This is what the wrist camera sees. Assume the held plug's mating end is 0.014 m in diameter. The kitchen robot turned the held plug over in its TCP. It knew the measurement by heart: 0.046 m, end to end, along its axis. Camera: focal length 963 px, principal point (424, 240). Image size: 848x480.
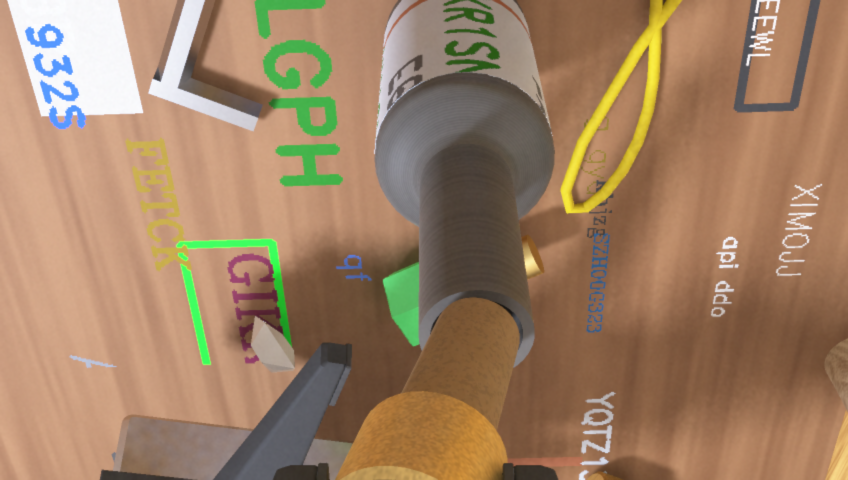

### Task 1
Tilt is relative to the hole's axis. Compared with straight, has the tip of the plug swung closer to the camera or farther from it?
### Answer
farther

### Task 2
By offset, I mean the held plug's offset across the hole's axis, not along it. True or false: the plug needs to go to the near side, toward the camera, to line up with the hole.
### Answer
False

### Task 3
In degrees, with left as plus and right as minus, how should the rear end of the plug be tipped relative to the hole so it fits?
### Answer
-13°

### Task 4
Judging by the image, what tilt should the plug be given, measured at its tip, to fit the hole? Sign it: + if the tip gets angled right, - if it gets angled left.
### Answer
-13°

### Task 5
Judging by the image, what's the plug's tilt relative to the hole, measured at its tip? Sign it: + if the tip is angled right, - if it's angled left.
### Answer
13°
